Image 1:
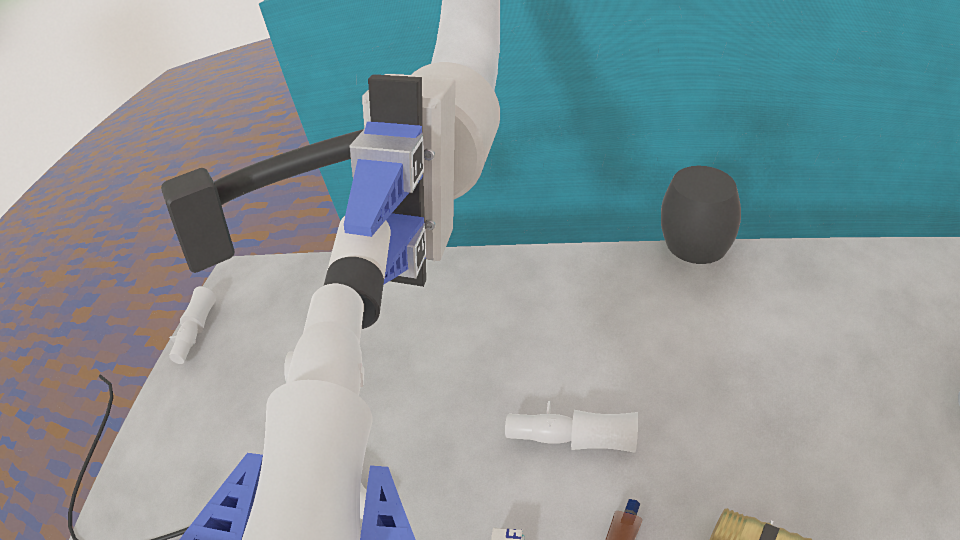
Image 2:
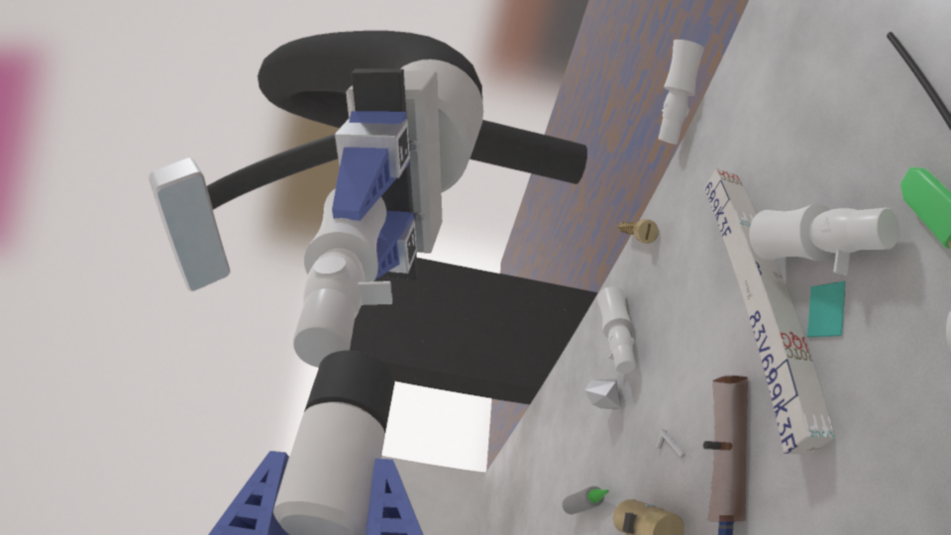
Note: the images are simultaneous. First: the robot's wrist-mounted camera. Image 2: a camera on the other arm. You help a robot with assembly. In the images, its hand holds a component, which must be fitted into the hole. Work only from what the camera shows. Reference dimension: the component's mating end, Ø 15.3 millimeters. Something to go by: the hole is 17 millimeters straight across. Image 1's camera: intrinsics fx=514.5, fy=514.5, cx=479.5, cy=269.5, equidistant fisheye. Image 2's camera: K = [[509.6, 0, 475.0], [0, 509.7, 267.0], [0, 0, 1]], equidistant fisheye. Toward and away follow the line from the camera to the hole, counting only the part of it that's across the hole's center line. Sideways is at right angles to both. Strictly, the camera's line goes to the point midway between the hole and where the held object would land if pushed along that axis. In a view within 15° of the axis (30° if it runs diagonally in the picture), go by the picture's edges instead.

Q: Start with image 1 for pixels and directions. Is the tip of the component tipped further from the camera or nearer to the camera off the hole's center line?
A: Further

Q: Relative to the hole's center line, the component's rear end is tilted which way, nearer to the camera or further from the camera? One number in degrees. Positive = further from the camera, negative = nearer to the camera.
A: -7

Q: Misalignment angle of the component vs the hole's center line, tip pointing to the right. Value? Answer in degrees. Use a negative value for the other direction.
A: -1

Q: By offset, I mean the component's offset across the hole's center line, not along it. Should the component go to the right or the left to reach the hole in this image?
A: The right

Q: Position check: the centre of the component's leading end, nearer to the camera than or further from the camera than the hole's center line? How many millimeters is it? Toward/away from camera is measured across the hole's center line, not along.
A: 11.0 mm nearer
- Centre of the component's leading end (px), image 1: (337, 303)
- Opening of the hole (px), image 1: (349, 310)
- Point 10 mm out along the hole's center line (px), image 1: (344, 334)
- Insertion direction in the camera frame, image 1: [-0.05, -0.67, 0.74]
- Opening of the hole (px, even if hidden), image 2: (356, 376)
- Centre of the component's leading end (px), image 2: (320, 348)
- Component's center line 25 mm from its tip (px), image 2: (333, 292)
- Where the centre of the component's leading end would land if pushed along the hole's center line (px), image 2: (312, 372)
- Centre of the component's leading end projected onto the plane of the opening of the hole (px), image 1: (341, 283)

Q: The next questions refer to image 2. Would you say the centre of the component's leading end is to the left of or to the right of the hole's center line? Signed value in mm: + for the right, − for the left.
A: -11.0

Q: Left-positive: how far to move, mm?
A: -11.0 mm
